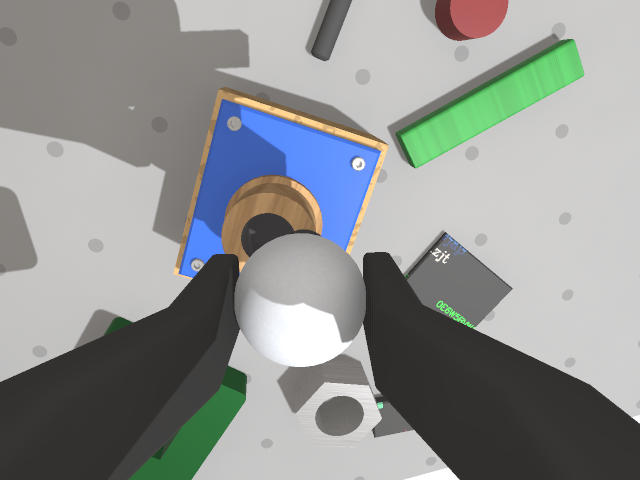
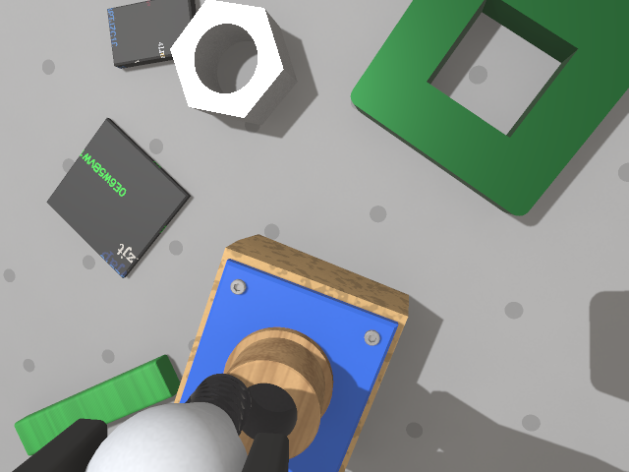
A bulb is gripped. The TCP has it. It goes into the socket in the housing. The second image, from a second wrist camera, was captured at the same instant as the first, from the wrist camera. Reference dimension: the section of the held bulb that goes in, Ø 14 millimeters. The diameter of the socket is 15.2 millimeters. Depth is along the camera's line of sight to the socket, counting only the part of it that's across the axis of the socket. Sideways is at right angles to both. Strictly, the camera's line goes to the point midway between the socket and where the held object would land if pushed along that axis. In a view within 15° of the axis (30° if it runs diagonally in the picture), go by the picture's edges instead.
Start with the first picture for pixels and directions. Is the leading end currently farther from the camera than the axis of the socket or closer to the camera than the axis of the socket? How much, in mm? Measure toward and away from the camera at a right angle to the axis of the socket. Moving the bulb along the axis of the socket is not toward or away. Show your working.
The first picture: leading end at (304, 252), socket at (268, 239)
The second picture: leading end at (223, 399), socket at (265, 413)
Let g be the gap along the axis, d the offset away from the first picture's camera, and s the offset to the right in the first picture
s ≈ 10.4 mm
In the first picture it looks 0.1 mm out along the axis: 0.32 g + 0.94 d - 0.12 s = 0.1
In the second picture it looks 0.7 mm out along the axis: 0.52 g - 0.85 d + 0.09 s = 0.7
Solving: g = 1.2 mm, d = 1.0 mm
Final answer: farther, 1.0 mm
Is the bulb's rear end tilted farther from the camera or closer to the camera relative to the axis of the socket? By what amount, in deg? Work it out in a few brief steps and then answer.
If it were straight, the bulb would be seen about 19° from end-on
It's seen about 19° from end-on
Its rear end leans 19 - 19 = 0°
Final answer: 0 deg
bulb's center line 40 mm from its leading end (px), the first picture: (299, 318)
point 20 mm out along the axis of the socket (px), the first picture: (259, 265)
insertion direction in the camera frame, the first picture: [-0.01, -0.30, 0.96]
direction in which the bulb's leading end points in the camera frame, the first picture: [-0.02, -0.29, 0.96]
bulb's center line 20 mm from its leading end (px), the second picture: (192, 451)
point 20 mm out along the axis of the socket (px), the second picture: (244, 467)
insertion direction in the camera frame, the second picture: [0.09, -0.14, 0.99]
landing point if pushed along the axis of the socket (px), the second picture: (225, 396)
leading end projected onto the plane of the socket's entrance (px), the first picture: (304, 250)
